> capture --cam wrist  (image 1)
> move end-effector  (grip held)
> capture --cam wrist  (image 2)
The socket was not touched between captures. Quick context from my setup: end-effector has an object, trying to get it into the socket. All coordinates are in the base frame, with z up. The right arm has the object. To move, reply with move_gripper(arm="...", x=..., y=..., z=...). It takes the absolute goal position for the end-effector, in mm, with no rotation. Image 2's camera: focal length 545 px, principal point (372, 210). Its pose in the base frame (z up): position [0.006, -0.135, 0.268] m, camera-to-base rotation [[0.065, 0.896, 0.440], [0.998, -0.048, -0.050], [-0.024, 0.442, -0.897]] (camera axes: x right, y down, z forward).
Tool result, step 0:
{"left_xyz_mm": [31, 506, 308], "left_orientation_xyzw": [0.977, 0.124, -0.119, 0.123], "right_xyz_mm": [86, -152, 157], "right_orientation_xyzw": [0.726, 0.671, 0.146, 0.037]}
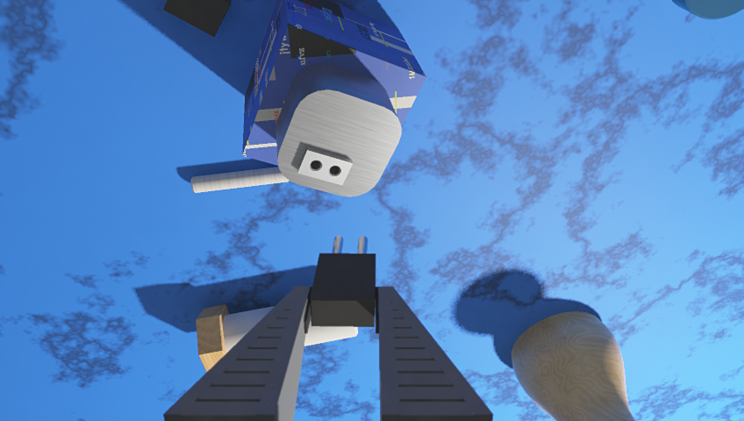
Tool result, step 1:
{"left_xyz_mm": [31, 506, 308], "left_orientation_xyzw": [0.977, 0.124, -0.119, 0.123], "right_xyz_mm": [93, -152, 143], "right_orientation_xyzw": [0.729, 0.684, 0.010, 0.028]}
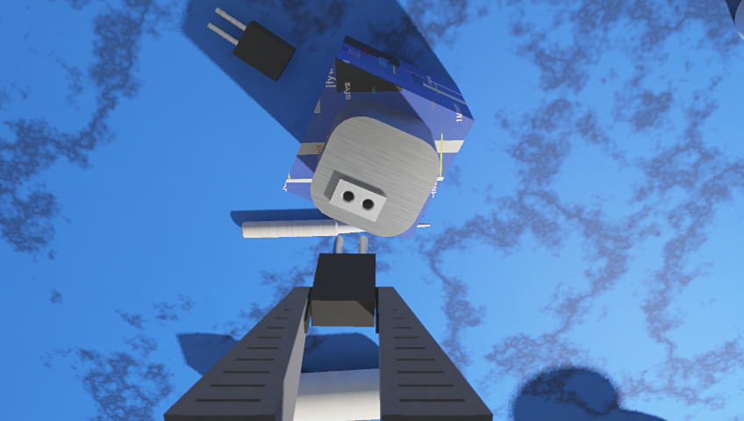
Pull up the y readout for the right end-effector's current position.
-152 mm
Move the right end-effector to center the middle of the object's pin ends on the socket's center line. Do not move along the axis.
move_gripper(arm="right", x=92, y=-151, z=143)
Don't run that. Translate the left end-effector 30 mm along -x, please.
move_gripper(arm="left", x=1, y=506, z=308)
